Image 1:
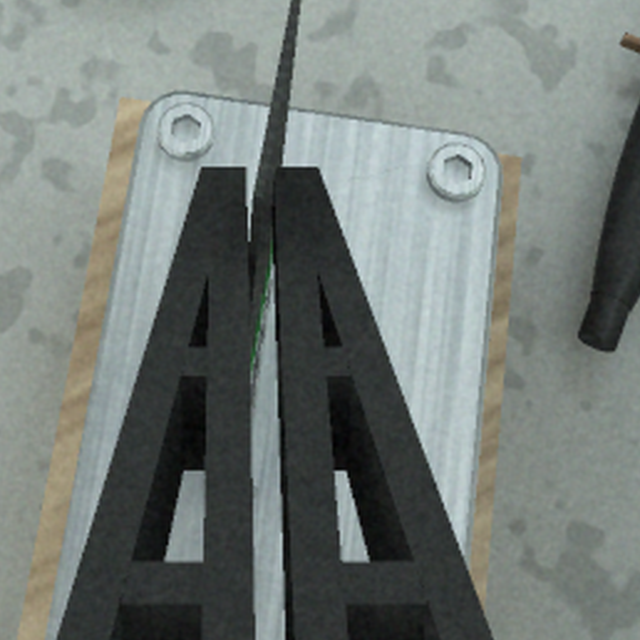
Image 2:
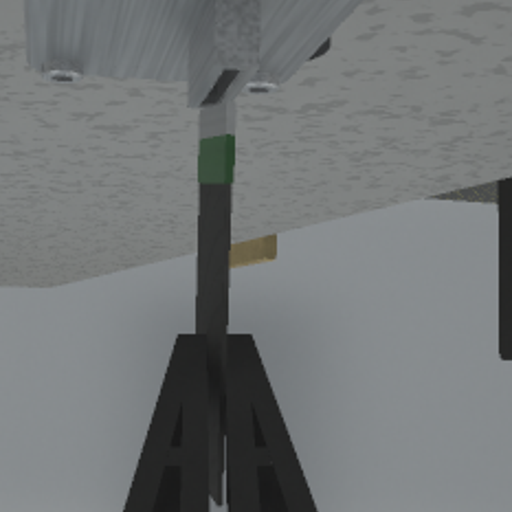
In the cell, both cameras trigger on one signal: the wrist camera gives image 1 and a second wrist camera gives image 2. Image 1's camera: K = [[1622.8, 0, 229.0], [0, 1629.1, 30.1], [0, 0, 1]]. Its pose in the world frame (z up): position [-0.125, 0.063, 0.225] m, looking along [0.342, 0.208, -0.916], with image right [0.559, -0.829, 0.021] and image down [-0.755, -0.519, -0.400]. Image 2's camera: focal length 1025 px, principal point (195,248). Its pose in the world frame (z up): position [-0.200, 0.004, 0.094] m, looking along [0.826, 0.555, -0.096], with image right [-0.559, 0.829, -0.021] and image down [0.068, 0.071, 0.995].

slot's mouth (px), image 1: (247,369)
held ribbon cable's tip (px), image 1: (252,346)
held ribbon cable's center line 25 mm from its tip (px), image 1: (263,237)
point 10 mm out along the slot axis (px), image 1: (250,347)
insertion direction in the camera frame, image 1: [-0.02, 0.40, 0.92]
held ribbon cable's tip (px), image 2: (216,106)
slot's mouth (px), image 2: (220,89)
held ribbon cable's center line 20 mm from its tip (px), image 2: (212,259)
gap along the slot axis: 0.0018 m
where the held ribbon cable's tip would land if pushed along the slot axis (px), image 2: (217,93)
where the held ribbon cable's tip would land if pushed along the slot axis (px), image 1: (251,350)
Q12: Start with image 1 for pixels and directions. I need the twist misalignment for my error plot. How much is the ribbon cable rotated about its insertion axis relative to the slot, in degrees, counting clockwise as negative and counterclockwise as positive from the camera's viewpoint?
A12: -2°
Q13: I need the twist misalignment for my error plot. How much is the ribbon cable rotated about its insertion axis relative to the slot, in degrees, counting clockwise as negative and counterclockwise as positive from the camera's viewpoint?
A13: -2°
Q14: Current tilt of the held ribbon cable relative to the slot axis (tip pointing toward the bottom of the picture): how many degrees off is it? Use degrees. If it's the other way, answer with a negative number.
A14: 9
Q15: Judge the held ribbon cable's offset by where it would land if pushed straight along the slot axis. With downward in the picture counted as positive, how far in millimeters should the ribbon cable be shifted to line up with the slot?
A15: +2.0 mm
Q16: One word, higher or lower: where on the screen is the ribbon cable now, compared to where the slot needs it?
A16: higher
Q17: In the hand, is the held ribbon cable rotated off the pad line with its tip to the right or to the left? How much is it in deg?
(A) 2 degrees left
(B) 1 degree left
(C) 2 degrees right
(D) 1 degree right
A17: A
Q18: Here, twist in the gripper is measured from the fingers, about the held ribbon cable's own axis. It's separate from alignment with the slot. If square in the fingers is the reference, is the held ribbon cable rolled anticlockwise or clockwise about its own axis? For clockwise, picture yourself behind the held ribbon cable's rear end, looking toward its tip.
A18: clockwise
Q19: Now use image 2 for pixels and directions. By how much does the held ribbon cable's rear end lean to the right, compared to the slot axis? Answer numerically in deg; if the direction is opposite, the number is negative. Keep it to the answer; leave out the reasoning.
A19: -1
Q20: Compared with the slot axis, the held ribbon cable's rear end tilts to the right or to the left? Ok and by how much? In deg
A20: 1 degree left
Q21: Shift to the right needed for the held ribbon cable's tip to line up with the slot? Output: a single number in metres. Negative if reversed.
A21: 0.0004
